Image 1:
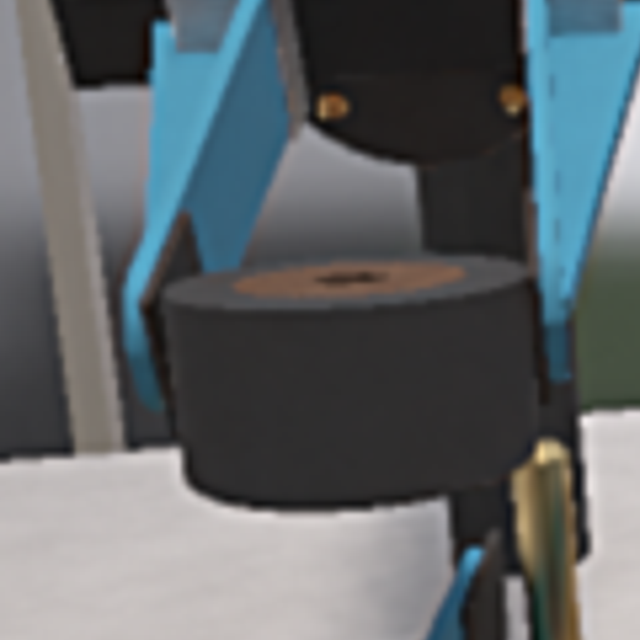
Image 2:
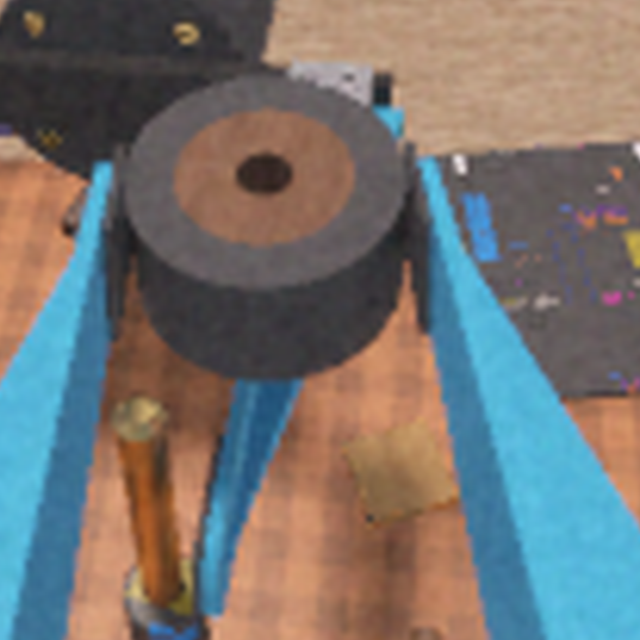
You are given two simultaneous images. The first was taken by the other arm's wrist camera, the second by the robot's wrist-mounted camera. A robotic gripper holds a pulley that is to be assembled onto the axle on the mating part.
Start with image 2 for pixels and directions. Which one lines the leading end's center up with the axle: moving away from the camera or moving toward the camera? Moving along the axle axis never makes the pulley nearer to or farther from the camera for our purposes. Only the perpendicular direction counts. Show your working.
Image 2: leading end at (270, 272), axle at (137, 411)
Image 1: leading end at (367, 462), axle at (539, 443)
Let g be the gap along the axis, d the offset away from image 2's camera, and s the offset to the right in image 2
s ≈ 21.1 mm
In image 2 it looks 16.5 mm out along the axis: 0.5 g + 0.86 d - 0.09 s = 16.5
In image 1 it looks -0.4 mm out along the axis: 0.98 g - 0.19 d - 0.01 s = -0.4
Solving: g = 3.6 mm, d = 19.3 mm
So: toward

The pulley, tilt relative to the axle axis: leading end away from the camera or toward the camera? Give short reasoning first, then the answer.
Leading end at (270, 272)
20 mm back along its center line: (264, 182)
If it were straight, that would be at (268, 190)
The difference has a component of 8.0 px away from the camera
At about 5.58 px/mm, that's 8.0 / 5.58 = 1.4 mm
Its tail end leans asin(1.4 / 20) = 4° that way, so its leading end points toward the camera
So: toward
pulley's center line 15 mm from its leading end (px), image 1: (356, 337)
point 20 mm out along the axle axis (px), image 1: (526, 295)
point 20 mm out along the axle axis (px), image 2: (125, 334)
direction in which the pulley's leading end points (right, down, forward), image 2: [0.05, 0.77, 0.64]
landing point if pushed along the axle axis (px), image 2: (270, 285)
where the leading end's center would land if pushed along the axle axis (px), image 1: (370, 491)

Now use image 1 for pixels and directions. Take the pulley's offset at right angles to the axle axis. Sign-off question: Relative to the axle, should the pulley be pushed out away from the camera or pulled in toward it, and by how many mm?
Out away from the camera, 19.1 mm

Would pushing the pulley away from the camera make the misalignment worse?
No
